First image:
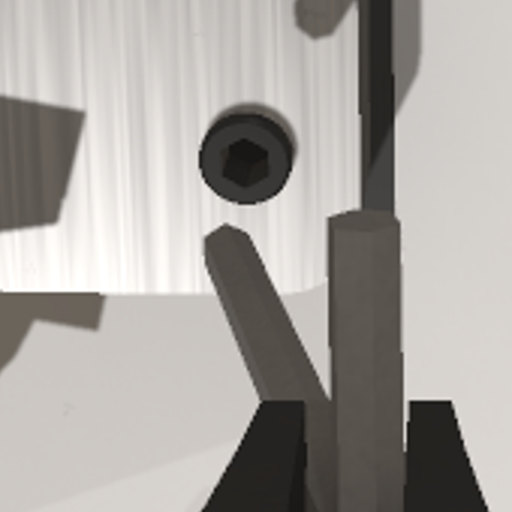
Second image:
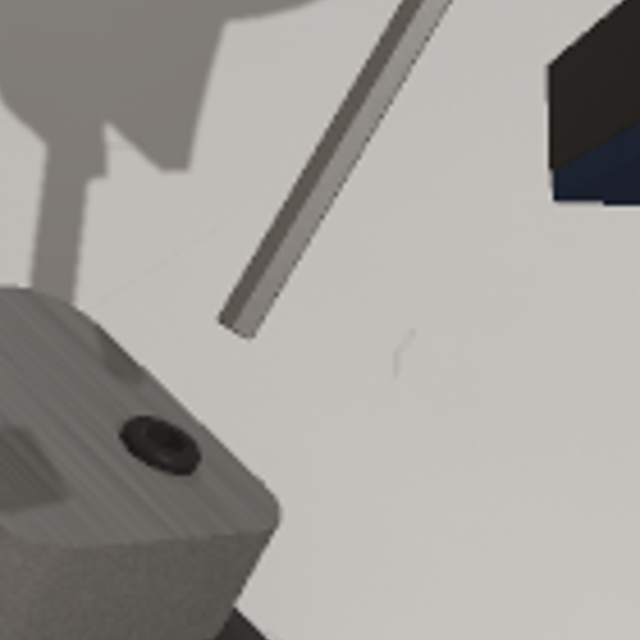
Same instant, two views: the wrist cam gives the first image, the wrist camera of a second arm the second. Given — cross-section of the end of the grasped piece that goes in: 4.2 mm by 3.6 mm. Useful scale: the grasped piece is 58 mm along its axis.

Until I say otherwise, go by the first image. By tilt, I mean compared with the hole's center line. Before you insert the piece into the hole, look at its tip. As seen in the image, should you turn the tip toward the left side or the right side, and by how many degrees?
The right side, 12.7 degrees
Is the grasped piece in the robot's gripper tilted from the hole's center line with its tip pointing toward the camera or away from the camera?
away
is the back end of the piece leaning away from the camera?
no
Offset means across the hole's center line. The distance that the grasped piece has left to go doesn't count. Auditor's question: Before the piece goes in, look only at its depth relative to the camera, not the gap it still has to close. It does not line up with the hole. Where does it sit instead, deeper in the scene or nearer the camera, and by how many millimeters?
Deeper in the scene, 1 mm
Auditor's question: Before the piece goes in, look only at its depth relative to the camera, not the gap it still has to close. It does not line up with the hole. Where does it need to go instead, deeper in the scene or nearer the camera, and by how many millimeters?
Nearer the camera, 1 mm
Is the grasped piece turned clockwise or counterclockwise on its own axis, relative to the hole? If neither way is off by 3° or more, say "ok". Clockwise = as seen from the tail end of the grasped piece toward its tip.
ok
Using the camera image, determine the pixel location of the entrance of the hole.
(244, 163)
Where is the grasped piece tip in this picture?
(226, 247)
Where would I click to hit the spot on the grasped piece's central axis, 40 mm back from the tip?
(316, 450)
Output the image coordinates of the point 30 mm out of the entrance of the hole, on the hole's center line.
(194, 331)
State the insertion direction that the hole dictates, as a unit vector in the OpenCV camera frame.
[0.02, -0.24, 0.97]
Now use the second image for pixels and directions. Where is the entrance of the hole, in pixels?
(164, 437)
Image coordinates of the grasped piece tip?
(233, 330)
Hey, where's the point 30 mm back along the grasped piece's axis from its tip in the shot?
(406, 34)
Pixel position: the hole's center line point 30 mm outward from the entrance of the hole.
(304, 159)
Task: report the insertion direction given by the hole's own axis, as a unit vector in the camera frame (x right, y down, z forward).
[-0.41, 0.76, 0.51]
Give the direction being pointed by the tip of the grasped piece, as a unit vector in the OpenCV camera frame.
[-0.50, 0.83, 0.24]
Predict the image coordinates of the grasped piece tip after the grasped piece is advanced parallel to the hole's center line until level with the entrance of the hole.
(174, 447)
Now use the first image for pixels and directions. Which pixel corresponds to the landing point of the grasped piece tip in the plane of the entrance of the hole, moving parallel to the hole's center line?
(245, 179)
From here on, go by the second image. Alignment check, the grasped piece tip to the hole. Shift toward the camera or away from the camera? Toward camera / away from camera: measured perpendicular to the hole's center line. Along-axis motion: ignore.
away
